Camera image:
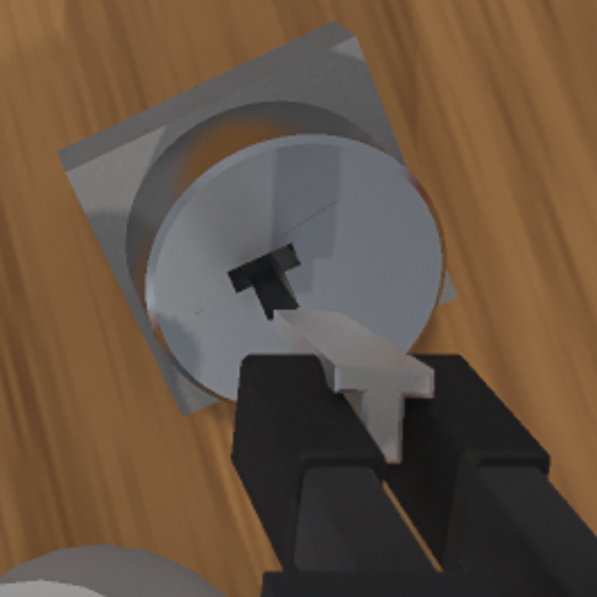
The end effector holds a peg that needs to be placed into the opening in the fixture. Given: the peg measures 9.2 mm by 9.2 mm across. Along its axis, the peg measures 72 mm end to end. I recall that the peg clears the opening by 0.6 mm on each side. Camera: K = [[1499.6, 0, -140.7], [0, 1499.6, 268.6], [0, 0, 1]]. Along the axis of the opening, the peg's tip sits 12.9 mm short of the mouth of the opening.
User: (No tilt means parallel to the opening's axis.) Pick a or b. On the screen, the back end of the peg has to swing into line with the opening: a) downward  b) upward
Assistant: a
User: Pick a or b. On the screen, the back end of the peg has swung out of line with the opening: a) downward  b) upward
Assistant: b
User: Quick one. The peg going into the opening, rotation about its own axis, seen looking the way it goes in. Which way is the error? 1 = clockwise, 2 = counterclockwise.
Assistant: 1
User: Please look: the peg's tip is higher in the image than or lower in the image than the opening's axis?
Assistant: lower
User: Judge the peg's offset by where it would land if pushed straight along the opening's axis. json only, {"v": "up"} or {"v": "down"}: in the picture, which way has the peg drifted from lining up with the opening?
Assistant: {"v": "down"}
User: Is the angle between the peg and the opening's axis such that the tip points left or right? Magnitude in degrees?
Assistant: right, 10.8°
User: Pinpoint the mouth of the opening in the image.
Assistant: x=271, y=286
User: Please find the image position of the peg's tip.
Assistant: x=305, y=342
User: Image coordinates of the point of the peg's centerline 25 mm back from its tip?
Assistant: x=325, y=361
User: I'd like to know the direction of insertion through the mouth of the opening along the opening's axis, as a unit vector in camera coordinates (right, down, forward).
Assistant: [0.00, -0.37, 0.93]
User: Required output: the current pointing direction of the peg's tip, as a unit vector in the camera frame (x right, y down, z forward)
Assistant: [0.19, -0.05, 0.98]
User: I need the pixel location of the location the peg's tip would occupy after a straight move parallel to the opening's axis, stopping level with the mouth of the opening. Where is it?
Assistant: x=281, y=307
